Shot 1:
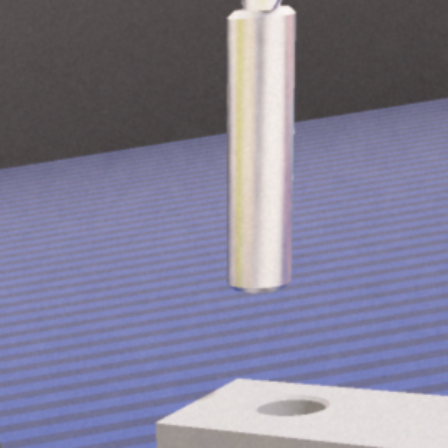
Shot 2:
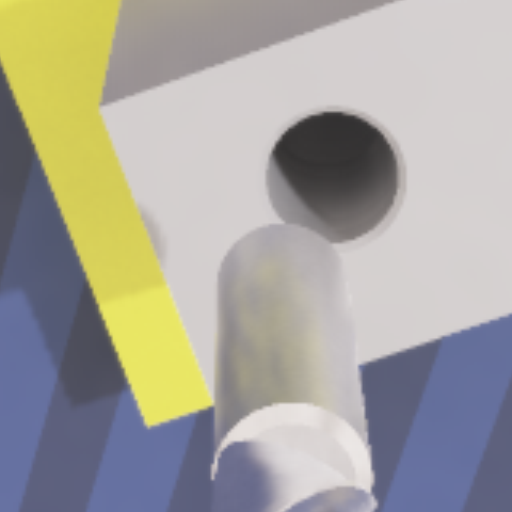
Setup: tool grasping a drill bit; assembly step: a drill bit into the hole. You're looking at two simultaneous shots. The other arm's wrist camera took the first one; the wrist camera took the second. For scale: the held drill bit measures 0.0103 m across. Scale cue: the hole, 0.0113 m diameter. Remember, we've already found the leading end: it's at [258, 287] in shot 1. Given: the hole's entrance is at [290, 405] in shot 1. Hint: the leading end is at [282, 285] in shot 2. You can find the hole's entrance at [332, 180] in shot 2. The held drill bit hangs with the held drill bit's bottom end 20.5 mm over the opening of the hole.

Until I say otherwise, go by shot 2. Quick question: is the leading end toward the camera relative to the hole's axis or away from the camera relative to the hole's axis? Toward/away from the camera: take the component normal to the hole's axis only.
Away
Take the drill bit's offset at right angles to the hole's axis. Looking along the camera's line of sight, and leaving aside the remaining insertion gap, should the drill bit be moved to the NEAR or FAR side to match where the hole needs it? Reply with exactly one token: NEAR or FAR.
NEAR
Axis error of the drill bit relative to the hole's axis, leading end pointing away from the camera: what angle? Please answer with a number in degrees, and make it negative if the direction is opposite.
+2
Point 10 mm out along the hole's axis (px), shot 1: [289, 348]
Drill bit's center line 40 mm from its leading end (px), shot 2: [291, 458]
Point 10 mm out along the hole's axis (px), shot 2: [334, 215]
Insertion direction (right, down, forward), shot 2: [-0.01, -0.49, 0.87]
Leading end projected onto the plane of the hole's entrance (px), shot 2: [281, 208]
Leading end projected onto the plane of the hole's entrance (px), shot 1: [261, 404]
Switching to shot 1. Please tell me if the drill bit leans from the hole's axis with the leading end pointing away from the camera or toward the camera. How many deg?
Toward, 1°
